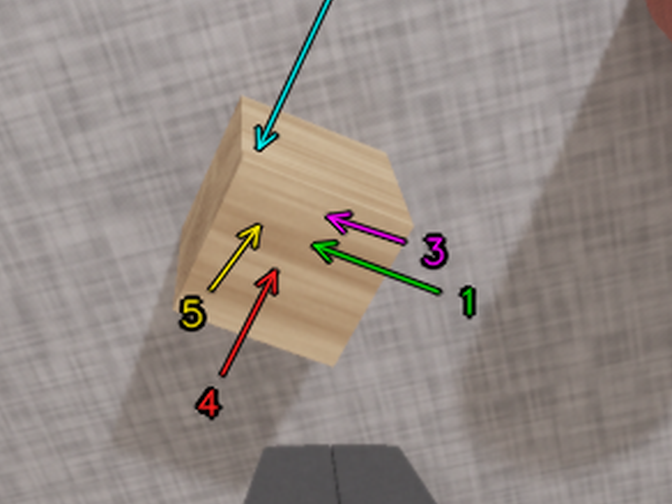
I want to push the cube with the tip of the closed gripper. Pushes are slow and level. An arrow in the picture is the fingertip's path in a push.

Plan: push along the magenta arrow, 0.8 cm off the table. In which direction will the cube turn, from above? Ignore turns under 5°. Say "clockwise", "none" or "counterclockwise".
none
